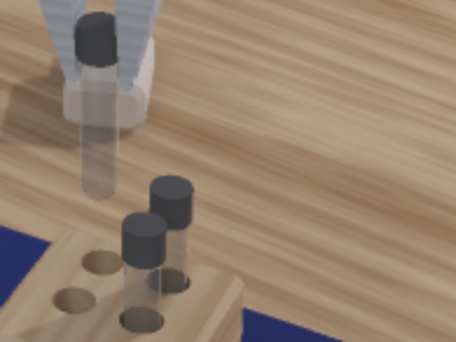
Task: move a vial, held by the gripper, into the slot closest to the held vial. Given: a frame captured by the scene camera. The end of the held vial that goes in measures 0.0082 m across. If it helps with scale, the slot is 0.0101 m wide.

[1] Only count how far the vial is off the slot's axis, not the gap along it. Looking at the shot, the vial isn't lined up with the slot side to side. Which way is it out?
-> Left
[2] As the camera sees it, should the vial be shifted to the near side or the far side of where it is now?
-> the far side
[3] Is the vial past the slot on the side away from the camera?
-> No
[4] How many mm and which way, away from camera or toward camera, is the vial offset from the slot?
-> 3.7 mm toward the camera.
